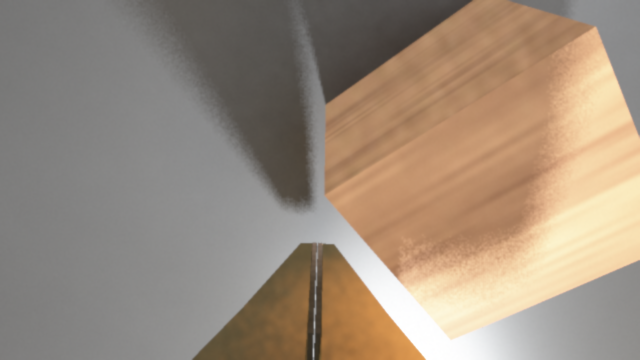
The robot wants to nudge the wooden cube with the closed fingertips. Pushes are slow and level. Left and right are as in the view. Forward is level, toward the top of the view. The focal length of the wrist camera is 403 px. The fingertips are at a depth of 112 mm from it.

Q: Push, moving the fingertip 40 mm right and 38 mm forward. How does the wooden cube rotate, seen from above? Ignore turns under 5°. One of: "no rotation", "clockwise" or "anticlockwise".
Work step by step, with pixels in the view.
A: The push goes from [316, 264] to [489, 141].
In the view, it goes mostly right.
The center of mass is at [467, 159]. Projected to the push's height, it's at [453, 138].
The push's line passes below the center of mass.
Pushing right, below the center of mass, turns it counterclockwise.
Answer: anticlockwise
